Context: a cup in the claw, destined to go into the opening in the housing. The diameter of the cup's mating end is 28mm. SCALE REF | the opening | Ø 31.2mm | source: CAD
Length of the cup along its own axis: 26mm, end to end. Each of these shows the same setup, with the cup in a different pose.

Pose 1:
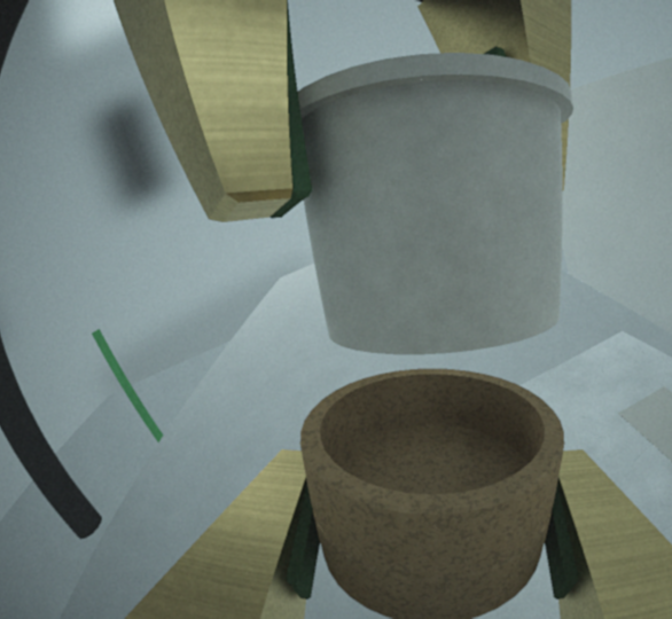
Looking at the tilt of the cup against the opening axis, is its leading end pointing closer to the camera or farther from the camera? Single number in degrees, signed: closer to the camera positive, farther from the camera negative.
+5.3
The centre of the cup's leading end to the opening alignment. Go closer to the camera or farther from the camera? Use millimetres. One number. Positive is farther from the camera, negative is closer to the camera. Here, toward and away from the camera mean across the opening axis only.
+2
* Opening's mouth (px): (432, 420)
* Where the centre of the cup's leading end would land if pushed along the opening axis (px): (442, 426)

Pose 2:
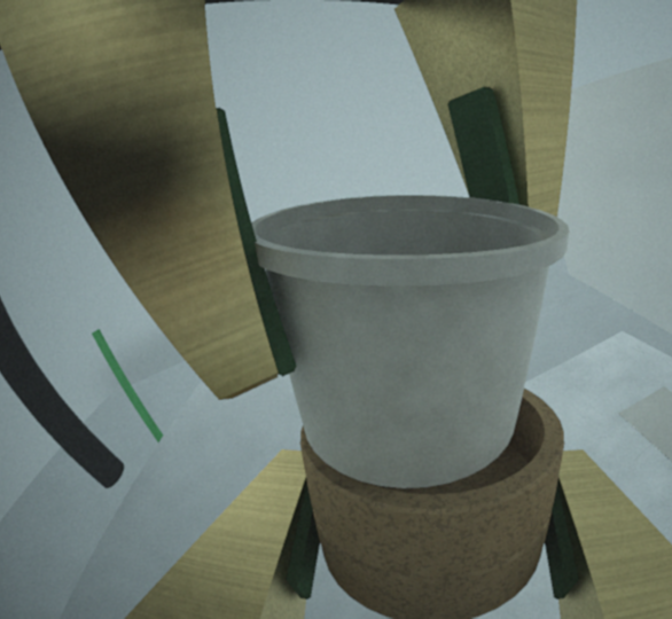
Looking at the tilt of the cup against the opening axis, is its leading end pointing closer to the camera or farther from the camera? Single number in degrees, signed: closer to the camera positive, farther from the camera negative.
-6.7
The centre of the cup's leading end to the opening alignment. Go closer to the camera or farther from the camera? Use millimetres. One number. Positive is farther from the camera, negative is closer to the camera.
+2
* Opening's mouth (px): (432, 420)
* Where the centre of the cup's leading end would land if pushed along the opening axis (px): (409, 427)

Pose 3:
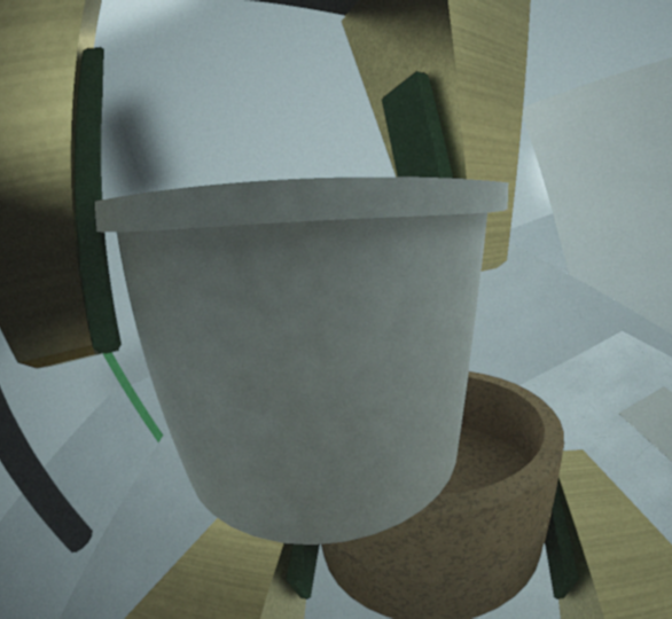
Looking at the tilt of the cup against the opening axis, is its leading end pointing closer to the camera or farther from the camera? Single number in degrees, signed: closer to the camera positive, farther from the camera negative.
-0.4
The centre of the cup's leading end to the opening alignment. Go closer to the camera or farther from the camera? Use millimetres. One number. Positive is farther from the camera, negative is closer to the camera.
+14
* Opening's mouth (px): (432, 420)
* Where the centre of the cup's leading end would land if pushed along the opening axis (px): (327, 488)

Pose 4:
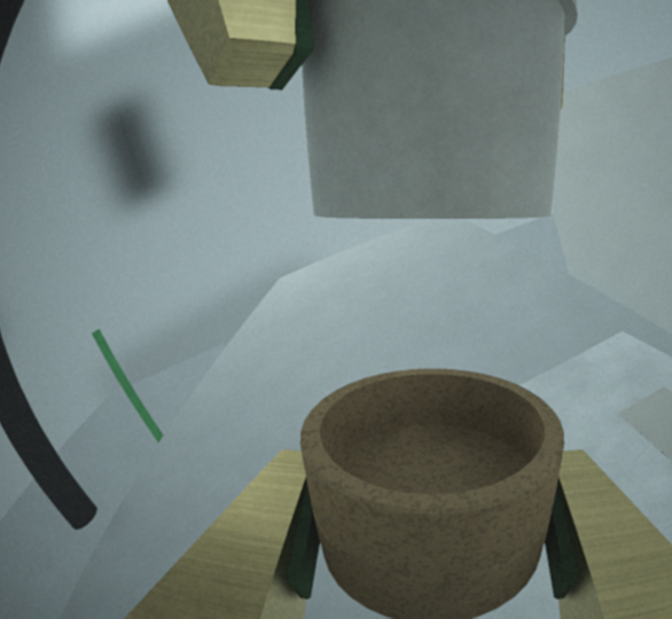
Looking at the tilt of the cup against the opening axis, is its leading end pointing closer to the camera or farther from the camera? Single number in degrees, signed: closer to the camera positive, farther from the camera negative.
0.0
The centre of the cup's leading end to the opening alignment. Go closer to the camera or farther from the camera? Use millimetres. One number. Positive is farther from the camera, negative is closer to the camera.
0
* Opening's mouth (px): (432, 420)
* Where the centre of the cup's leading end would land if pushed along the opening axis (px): (432, 420)

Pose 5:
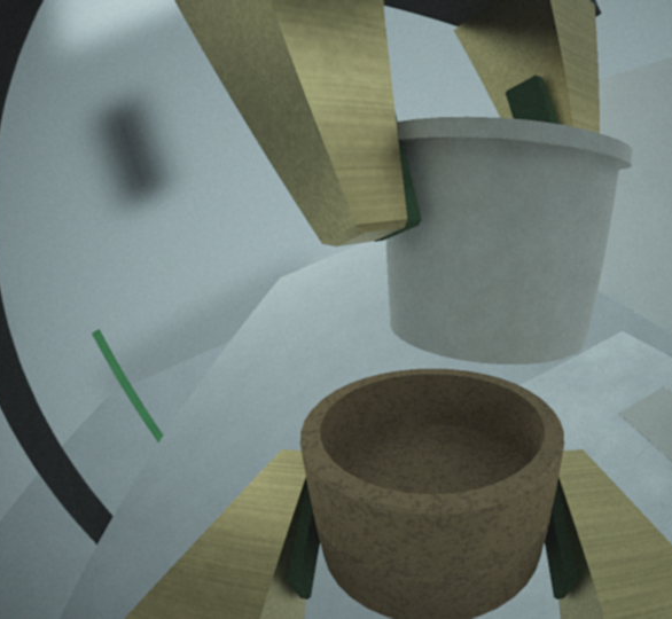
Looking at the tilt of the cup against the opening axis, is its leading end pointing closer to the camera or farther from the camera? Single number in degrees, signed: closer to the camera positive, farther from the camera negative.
+0.4
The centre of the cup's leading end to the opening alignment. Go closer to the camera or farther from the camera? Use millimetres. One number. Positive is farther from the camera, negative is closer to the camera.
-7
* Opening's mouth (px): (432, 420)
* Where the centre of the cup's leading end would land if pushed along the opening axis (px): (485, 400)

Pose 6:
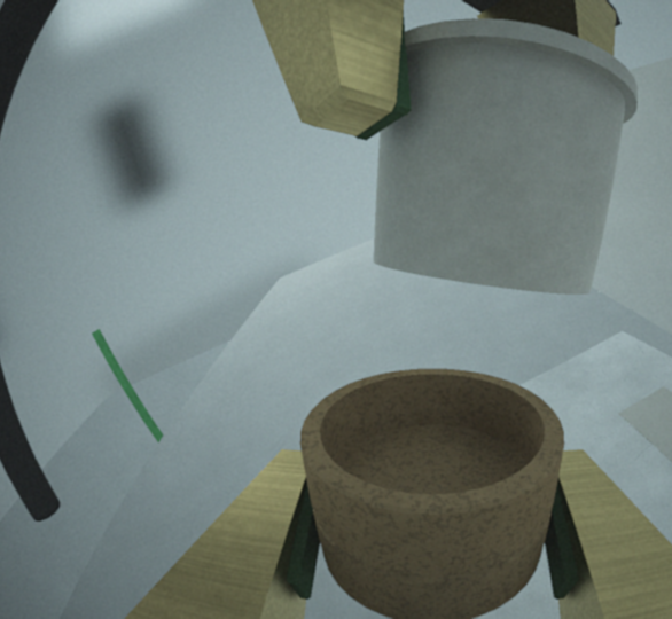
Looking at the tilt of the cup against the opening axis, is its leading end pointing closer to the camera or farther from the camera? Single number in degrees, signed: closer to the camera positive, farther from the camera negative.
+6.6
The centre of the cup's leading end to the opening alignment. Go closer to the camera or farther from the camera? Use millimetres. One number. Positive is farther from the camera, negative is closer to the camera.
-3
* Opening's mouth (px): (432, 420)
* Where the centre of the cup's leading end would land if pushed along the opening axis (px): (476, 412)

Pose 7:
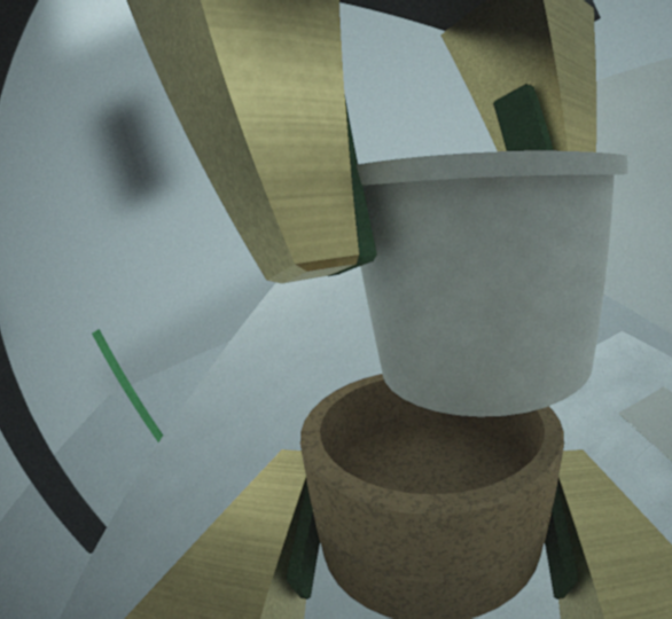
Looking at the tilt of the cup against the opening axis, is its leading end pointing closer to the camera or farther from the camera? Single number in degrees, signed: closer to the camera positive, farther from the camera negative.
-2.5
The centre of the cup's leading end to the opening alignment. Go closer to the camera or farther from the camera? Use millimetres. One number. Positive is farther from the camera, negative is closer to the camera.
-1
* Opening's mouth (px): (432, 420)
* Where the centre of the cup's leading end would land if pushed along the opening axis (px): (484, 417)

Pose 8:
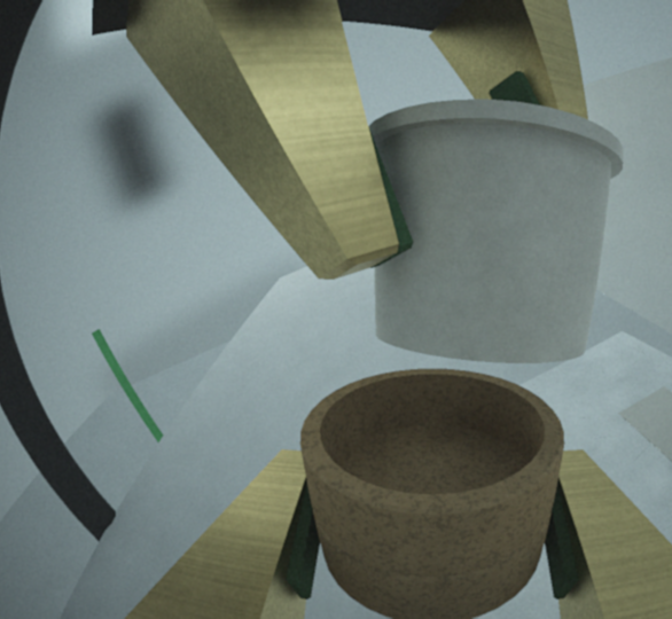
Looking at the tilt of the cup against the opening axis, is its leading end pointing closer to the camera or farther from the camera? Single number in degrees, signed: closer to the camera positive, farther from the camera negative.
+10.6
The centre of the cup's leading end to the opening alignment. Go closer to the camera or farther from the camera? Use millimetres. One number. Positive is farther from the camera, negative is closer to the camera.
-3
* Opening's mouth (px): (432, 420)
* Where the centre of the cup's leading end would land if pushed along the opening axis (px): (477, 412)
